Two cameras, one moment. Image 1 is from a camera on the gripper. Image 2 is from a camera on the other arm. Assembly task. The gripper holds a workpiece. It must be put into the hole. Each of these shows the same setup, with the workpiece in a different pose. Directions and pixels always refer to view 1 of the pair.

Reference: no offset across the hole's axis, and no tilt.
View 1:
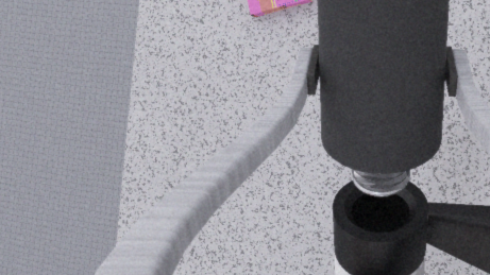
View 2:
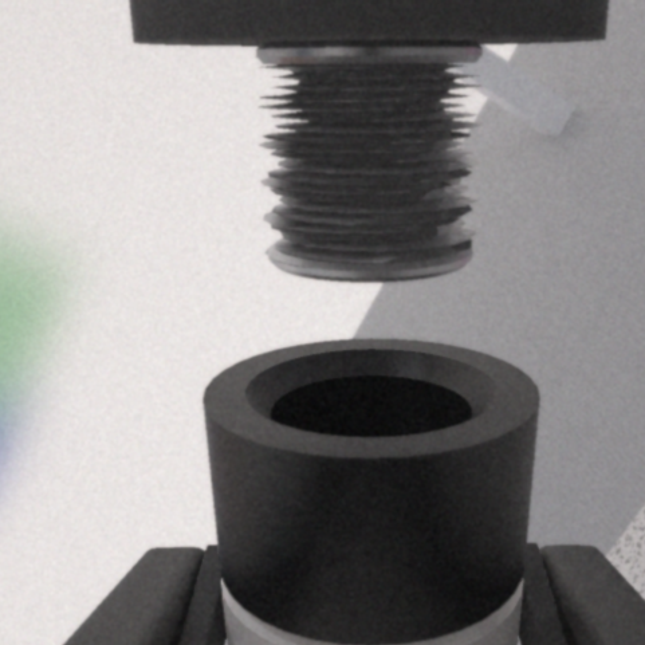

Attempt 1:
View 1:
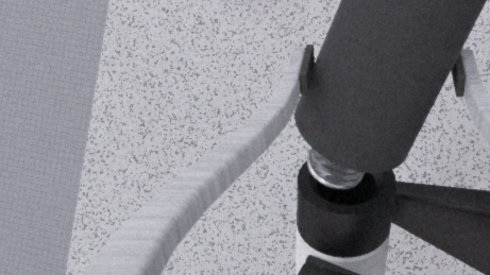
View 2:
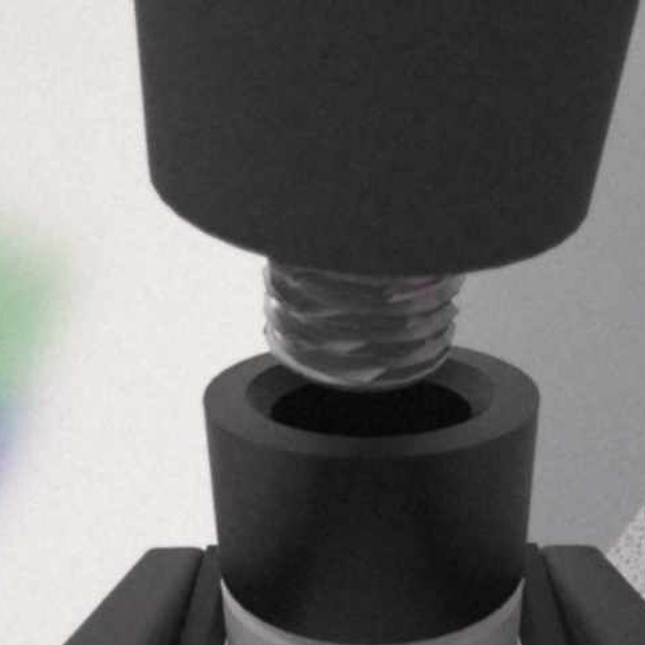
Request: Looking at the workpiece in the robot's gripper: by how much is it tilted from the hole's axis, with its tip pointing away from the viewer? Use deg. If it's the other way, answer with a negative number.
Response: 1
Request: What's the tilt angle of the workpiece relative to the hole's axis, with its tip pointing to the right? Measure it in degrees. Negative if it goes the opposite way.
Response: -17
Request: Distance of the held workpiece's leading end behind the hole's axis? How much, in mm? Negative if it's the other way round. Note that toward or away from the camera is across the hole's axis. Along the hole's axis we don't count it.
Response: 0
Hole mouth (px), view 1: (347, 178)
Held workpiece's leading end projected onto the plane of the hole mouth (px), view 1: (333, 177)
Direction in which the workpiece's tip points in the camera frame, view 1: [-0.37, 0.80, 0.48]

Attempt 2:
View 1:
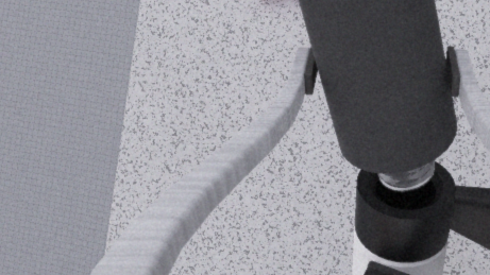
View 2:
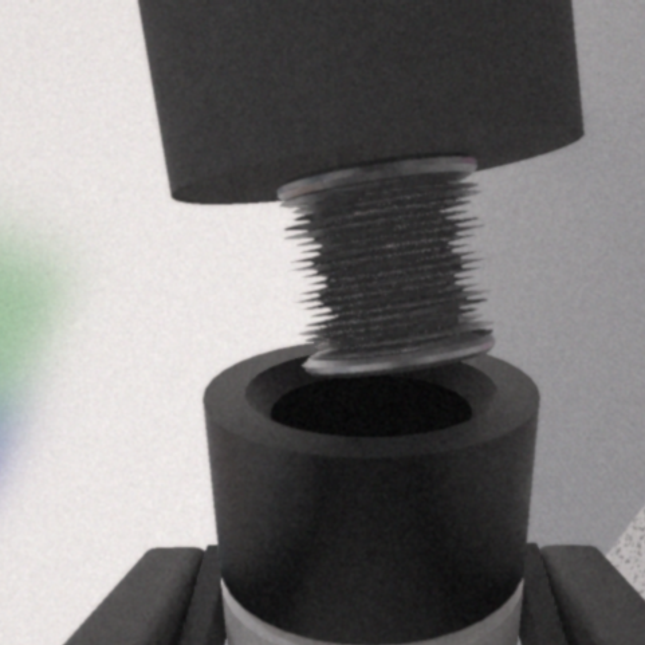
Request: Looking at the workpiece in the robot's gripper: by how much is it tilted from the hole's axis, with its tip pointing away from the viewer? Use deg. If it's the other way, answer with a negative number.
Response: 5
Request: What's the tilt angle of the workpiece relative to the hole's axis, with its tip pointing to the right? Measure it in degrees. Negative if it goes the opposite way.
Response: 14
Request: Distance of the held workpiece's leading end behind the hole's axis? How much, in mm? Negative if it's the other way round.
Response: 2
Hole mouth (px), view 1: (406, 183)
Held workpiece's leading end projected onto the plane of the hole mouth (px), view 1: (406, 177)
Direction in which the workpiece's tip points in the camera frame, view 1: [0.19, 0.82, 0.53]

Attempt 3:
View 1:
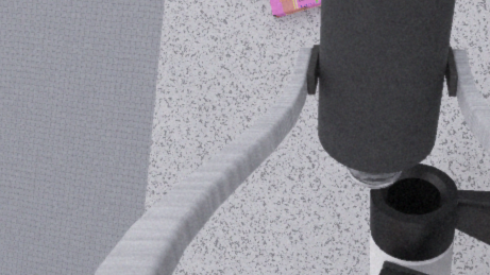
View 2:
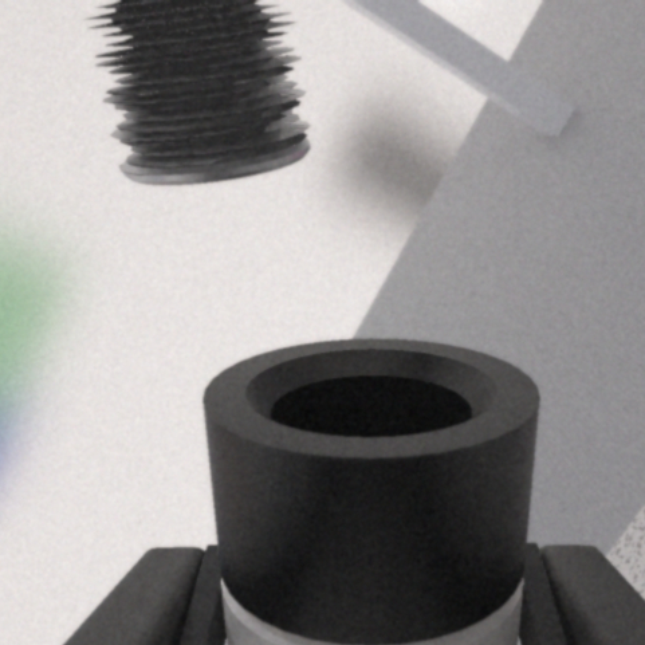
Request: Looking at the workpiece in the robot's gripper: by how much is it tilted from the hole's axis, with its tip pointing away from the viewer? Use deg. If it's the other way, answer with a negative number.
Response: 7
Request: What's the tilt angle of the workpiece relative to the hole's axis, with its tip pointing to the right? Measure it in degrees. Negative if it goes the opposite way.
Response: -3
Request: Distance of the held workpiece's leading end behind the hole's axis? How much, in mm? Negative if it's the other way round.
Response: -9
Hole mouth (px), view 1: (414, 191)
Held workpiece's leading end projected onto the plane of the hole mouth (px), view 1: (373, 211)
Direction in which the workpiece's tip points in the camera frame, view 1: [-0.06, 0.80, 0.59]

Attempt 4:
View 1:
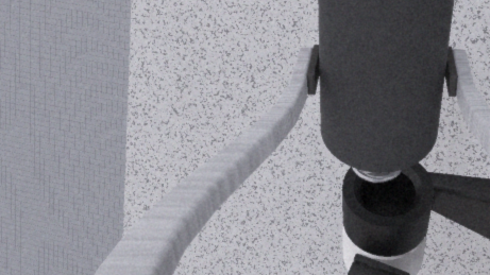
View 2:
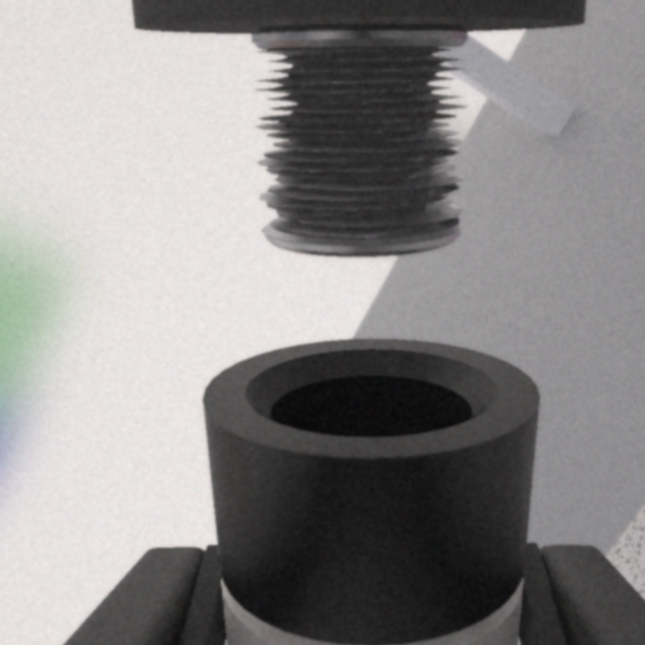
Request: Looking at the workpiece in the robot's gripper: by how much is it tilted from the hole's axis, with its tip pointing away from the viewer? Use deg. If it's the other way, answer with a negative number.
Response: 0
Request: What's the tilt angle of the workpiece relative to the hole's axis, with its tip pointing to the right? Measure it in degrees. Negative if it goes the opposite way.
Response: 0
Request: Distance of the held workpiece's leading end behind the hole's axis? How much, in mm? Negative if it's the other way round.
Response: 0
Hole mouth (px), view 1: (388, 187)
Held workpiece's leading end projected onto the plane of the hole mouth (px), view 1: (376, 185)
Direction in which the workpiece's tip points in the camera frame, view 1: [-0.03, 0.75, 0.66]
